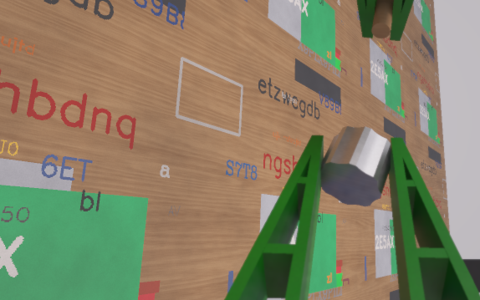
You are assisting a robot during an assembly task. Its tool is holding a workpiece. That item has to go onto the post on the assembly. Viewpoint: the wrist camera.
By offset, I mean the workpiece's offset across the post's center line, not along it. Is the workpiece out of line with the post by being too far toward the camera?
No

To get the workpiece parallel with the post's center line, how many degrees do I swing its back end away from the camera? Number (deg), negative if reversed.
+2.0

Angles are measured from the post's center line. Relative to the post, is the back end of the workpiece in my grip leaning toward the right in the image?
No

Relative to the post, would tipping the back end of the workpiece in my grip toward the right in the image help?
Yes
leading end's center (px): (363, 148)
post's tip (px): (381, 30)
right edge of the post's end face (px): (390, 32)
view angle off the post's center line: 36.0°
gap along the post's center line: 0.0319 m
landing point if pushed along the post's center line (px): (373, 86)
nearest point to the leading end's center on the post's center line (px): (371, 92)
